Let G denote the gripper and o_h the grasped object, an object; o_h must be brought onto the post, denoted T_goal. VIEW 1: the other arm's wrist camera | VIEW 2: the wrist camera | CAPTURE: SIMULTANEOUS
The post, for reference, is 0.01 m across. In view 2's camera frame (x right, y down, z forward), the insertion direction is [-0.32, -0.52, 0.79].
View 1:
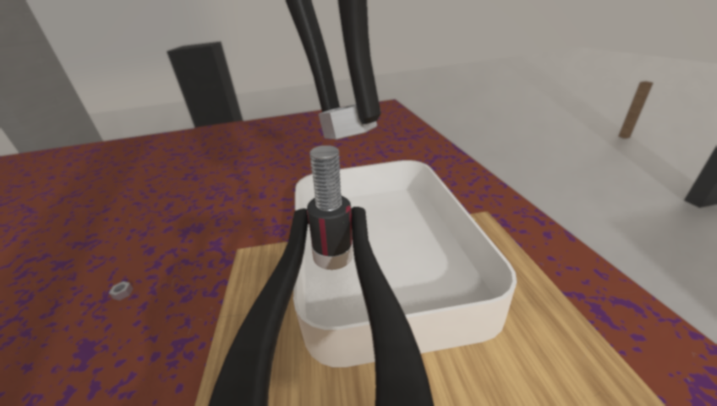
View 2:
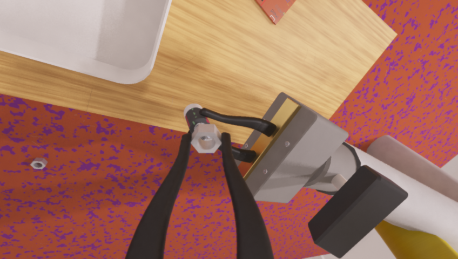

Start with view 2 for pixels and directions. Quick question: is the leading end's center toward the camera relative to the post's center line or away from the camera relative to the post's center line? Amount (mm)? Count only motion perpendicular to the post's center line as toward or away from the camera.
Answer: Toward, 11.1 mm

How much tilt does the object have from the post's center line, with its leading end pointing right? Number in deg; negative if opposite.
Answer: +17

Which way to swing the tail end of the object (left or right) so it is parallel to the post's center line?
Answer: Right
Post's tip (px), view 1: (324, 151)
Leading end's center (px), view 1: (350, 132)
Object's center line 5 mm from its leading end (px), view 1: (347, 118)
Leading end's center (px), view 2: (206, 134)
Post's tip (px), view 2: (207, 144)
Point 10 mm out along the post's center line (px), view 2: (211, 154)
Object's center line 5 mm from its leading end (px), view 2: (206, 139)
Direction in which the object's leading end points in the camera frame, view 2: [-0.03, -0.58, 0.81]
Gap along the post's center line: 3.5 mm
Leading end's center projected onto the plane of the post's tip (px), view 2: (205, 131)
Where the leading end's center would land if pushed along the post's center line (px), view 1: (350, 142)

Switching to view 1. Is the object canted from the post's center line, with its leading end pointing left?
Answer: No
